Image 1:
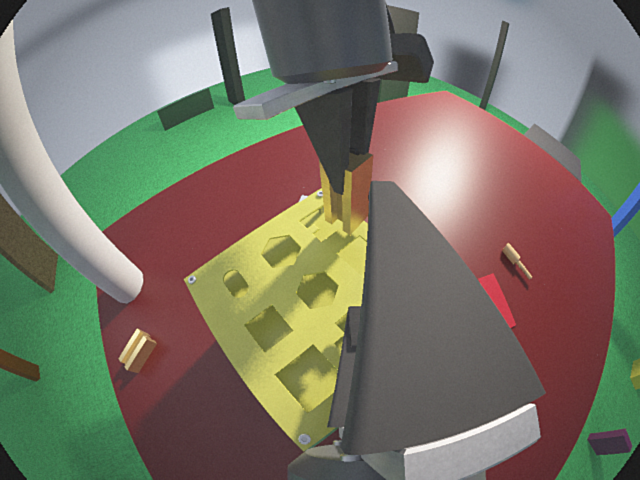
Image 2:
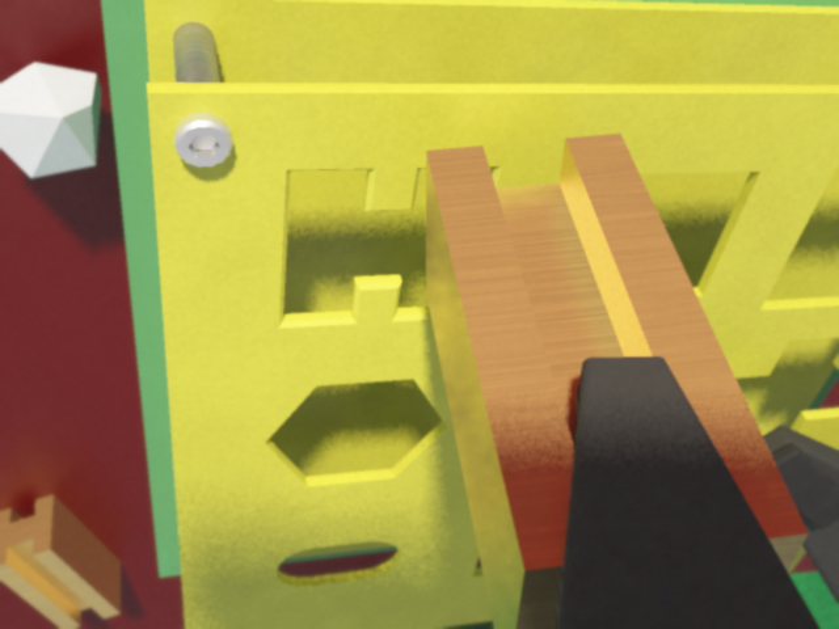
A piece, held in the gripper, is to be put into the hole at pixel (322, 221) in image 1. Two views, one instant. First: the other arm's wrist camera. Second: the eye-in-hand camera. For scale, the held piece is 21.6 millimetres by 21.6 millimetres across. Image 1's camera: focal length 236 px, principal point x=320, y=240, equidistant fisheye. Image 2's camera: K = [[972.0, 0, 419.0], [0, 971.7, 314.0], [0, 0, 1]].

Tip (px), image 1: x=346, y=218
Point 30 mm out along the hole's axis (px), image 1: x=322, y=191
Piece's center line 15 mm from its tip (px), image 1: x=346, y=202
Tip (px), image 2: x=517, y=217
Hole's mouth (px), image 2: x=384, y=250
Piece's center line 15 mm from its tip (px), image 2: x=546, y=309
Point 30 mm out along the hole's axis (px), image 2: x=437, y=439
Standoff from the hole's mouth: 6.9 mm
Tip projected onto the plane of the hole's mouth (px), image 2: x=501, y=180
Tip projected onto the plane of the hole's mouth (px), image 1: x=346, y=224
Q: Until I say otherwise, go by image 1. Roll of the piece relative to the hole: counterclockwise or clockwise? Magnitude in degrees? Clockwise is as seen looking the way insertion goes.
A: 8° counterclockwise
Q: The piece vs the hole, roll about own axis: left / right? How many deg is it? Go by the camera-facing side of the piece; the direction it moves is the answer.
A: 8° right
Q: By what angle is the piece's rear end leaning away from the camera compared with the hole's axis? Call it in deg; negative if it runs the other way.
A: 2
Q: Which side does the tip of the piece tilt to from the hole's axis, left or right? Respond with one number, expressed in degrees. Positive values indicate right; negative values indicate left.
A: 4
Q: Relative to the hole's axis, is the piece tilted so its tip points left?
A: No
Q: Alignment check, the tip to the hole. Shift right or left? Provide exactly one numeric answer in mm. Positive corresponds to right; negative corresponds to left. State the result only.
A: -17.0
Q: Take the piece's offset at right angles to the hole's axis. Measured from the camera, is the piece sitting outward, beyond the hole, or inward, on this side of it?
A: Inward
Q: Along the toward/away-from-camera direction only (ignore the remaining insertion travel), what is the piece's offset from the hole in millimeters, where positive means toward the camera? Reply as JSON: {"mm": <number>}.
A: {"mm": 1.8}
